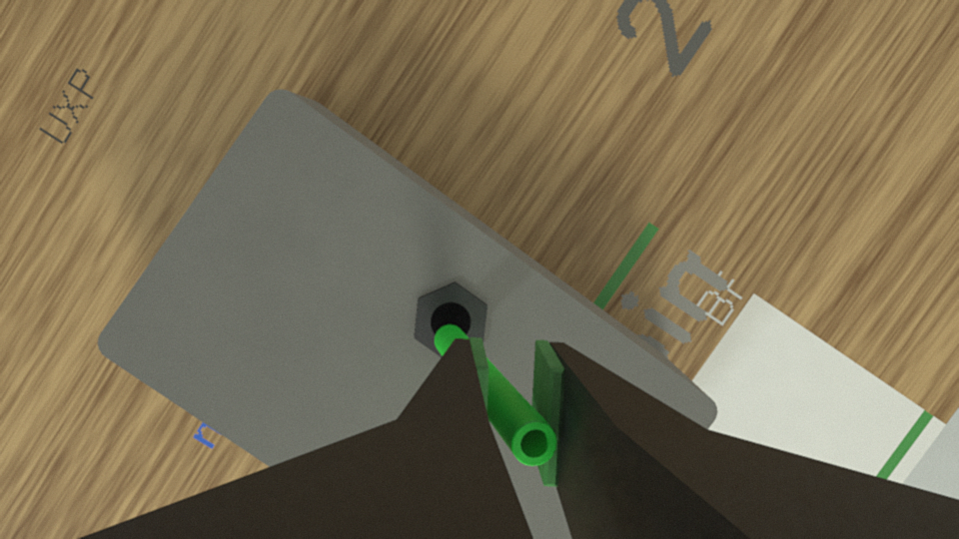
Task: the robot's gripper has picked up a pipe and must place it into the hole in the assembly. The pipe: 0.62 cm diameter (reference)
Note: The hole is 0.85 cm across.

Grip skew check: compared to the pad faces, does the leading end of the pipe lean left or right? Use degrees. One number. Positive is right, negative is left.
-9
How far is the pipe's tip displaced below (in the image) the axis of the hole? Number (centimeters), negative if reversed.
0.3
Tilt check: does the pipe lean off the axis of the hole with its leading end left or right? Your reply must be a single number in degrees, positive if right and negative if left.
-9
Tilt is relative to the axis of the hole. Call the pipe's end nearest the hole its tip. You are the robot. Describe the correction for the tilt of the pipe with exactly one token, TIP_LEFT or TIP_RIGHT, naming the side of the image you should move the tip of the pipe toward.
TIP_RIGHT
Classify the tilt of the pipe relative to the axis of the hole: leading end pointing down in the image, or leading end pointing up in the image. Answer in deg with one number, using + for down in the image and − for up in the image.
0
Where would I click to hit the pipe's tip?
x=449, y=339
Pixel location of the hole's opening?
x=450, y=322
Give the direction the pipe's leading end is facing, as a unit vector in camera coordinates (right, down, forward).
[-0.20, -0.13, 0.97]
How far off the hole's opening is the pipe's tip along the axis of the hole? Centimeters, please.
Hard to tell from nearly end-on: roughly 0 to 1 cm. A look from the side would help.
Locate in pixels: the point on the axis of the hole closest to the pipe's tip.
x=451, y=325
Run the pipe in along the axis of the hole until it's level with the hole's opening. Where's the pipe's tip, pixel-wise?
x=449, y=335
